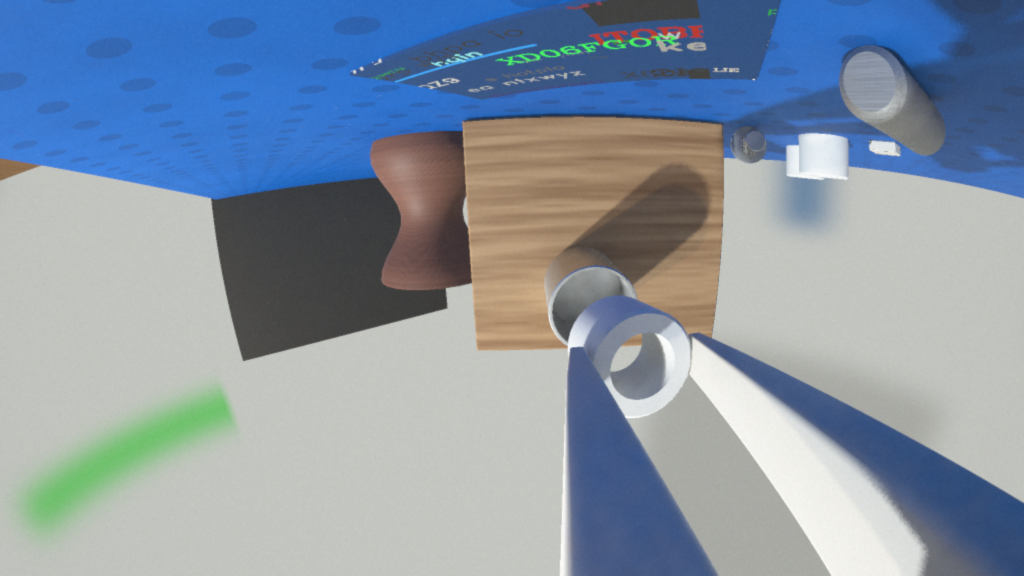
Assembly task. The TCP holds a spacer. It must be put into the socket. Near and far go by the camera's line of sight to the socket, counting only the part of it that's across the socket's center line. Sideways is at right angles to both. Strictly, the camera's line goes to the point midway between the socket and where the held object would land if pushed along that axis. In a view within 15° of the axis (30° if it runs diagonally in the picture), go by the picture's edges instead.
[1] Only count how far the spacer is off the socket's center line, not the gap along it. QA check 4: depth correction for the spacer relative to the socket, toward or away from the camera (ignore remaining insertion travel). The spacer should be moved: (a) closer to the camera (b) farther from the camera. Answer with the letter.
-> a
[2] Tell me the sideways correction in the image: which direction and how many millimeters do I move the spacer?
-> Left, 1.5 mm
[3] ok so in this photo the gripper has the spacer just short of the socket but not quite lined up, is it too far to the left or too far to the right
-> too far to the right
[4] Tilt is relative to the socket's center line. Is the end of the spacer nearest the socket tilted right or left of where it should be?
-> left
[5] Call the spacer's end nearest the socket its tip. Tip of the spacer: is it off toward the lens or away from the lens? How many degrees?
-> Away from the lens, 3.0°
